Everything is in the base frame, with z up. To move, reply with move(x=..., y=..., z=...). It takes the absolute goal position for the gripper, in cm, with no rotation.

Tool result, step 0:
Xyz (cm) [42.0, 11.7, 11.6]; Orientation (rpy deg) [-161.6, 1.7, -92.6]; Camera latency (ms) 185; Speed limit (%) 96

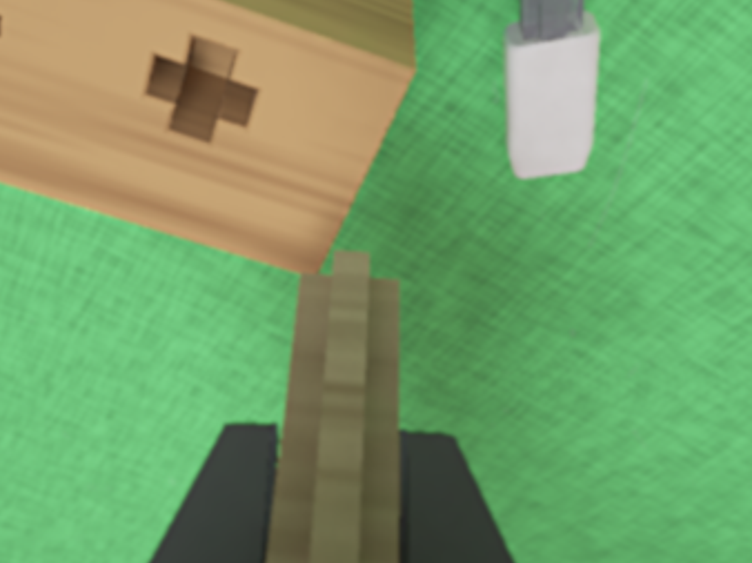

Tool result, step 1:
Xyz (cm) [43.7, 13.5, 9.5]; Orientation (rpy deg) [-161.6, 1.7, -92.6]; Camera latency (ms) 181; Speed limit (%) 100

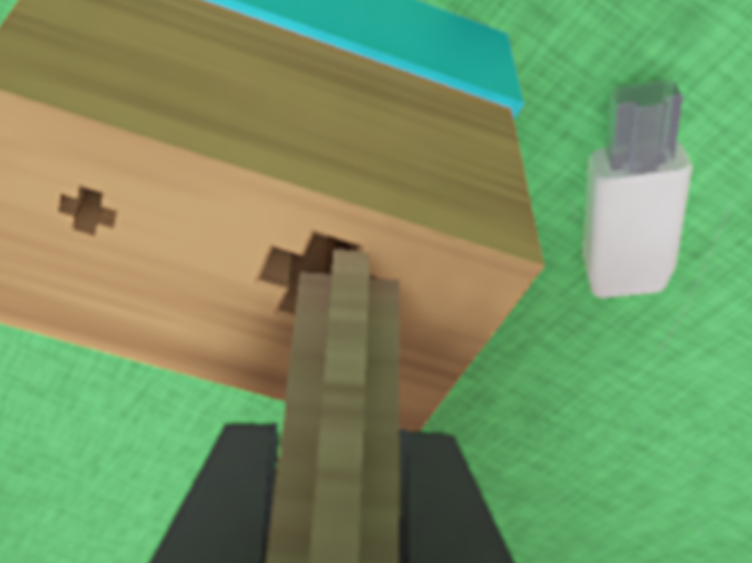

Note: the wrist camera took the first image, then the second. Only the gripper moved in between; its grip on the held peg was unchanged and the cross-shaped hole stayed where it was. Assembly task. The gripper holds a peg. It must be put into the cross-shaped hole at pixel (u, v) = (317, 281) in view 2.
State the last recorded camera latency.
181 ms

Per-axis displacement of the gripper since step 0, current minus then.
[1.7, 1.8, -2.1]
